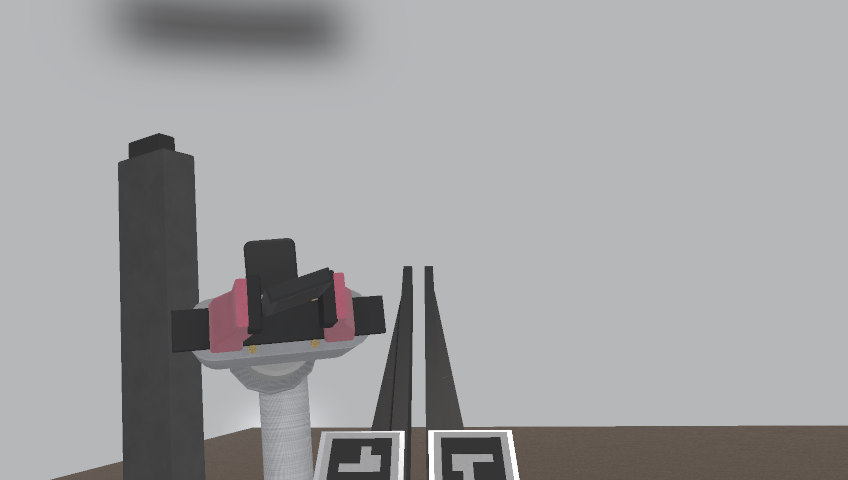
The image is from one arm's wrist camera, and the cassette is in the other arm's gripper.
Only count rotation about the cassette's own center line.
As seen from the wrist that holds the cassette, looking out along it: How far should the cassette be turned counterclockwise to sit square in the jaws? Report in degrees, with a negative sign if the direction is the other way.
16
